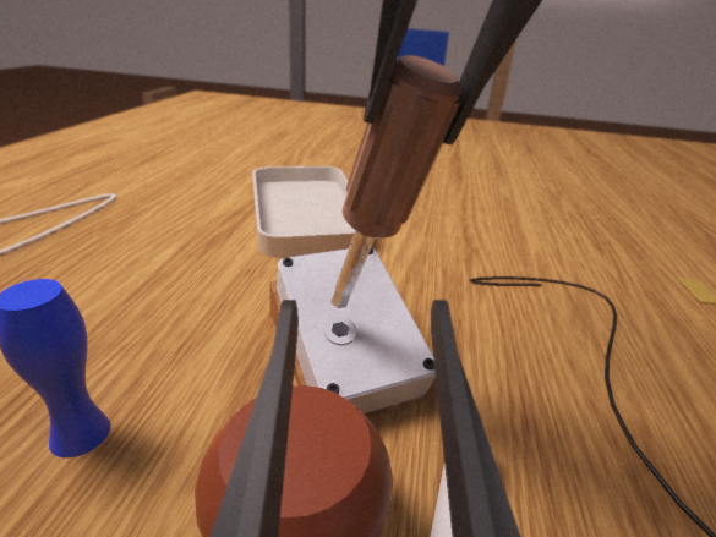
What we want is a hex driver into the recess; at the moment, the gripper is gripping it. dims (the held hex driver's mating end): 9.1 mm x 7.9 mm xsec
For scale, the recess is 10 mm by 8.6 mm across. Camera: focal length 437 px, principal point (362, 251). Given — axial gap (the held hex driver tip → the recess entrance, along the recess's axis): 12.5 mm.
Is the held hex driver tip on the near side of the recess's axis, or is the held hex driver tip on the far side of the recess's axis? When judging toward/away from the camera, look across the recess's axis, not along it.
far side

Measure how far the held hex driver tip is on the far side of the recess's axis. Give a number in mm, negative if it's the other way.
7

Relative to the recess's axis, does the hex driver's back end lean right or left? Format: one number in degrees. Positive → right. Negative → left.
6

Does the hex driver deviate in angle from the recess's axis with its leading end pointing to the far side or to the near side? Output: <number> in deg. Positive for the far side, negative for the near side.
-3

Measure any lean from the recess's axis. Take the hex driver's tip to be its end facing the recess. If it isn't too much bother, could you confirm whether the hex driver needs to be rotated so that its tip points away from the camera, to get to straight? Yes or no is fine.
Yes

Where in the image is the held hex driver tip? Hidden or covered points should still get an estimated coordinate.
(338, 302)

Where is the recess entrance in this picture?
(340, 329)

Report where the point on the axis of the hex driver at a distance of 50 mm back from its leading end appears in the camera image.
(368, 226)

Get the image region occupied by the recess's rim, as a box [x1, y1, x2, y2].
[331, 321, 349, 337]

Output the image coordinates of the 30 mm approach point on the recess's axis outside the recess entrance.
(349, 291)

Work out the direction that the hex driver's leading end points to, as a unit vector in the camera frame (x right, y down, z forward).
[-0.28, 0.72, 0.63]

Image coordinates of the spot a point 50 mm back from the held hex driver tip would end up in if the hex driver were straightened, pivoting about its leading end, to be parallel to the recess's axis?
(354, 227)

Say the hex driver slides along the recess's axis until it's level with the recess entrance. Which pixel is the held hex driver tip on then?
(335, 317)
